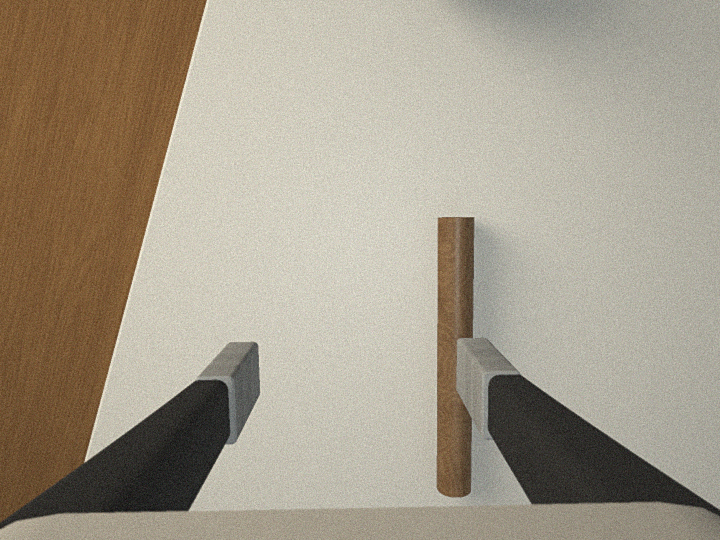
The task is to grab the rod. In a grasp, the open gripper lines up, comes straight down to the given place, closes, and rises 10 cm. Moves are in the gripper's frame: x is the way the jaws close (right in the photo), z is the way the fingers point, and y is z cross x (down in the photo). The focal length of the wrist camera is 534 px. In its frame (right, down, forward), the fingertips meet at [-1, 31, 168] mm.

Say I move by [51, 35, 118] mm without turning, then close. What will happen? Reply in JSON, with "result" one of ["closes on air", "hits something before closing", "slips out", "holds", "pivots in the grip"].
{"result": "closes on air"}

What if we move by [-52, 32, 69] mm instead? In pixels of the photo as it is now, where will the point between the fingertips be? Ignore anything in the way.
[242, 392]

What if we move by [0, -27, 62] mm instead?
[357, 260]

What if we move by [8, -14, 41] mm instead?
[377, 301]

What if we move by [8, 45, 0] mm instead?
[385, 500]

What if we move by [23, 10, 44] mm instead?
[415, 357]

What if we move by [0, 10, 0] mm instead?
[358, 398]

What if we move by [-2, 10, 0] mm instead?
[351, 398]
